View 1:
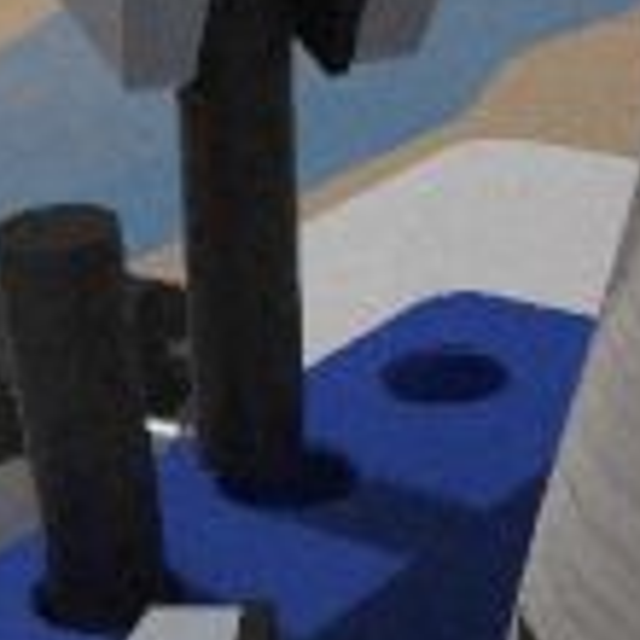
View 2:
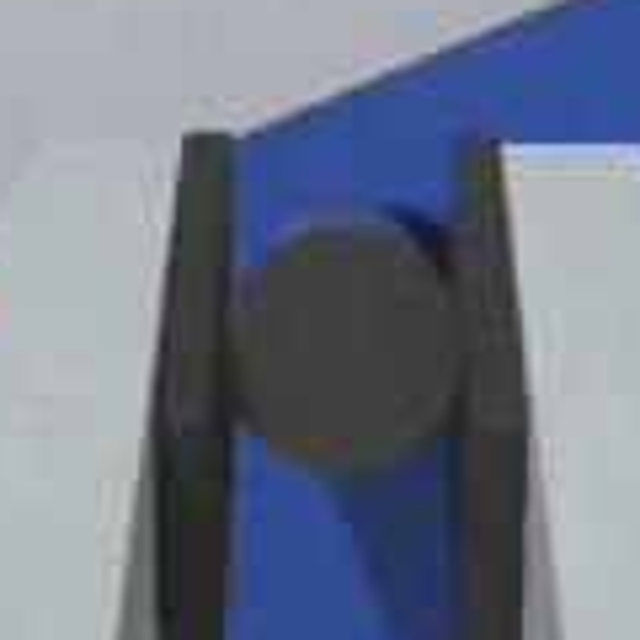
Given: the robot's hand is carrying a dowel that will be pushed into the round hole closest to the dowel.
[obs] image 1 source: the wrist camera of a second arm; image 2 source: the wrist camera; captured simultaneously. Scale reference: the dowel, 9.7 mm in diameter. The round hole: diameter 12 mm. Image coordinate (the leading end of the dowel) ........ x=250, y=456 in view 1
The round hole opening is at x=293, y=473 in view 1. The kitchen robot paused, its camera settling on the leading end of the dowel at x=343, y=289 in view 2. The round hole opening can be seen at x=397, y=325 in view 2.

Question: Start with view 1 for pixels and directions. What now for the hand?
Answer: Swing the dowel's back end 4° left and 6° toward the camera, pivoting on its tip. Shift the dowel 3.5 mm right. Then guide it straight in.
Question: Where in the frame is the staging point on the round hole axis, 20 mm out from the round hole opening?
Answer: x=270, y=257
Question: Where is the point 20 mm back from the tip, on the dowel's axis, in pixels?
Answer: x=241, y=229
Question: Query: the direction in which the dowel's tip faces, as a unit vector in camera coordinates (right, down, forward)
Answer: [0.02, 0.91, 0.41]
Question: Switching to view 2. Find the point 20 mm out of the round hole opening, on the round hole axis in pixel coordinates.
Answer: x=359, y=374
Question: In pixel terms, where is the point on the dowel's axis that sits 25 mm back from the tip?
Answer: x=342, y=312
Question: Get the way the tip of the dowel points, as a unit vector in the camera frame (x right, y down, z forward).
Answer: [0.02, -0.01, 1.00]
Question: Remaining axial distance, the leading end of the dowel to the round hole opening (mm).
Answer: 1.7 mm
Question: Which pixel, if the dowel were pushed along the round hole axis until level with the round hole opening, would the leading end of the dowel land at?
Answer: x=346, y=286
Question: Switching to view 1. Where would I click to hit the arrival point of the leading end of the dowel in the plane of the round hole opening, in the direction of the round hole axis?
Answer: x=252, y=474
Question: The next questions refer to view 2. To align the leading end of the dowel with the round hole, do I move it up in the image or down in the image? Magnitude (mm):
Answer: Down, 2.2 mm
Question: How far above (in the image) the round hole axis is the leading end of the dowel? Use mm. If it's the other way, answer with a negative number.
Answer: +2.2
